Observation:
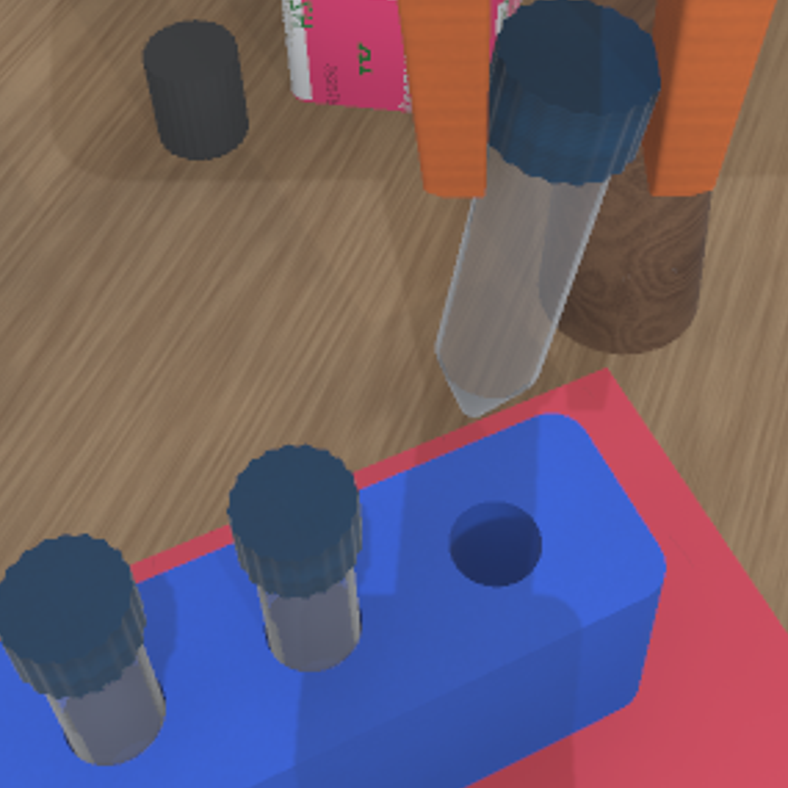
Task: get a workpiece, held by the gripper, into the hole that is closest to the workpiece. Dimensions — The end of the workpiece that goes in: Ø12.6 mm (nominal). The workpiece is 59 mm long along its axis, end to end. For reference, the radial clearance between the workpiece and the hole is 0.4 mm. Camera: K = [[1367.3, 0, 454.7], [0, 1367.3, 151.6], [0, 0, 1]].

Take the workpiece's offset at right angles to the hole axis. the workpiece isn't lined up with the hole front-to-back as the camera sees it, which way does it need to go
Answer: back, away from the camera
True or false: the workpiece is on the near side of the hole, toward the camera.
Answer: True
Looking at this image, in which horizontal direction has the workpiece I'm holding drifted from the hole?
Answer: To the left.
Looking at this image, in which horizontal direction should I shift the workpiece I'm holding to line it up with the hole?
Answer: To the right.
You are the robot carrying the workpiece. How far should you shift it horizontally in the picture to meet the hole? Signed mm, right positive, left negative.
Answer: +3.5 mm
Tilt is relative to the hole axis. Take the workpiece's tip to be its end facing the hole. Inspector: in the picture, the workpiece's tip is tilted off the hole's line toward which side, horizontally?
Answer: Left
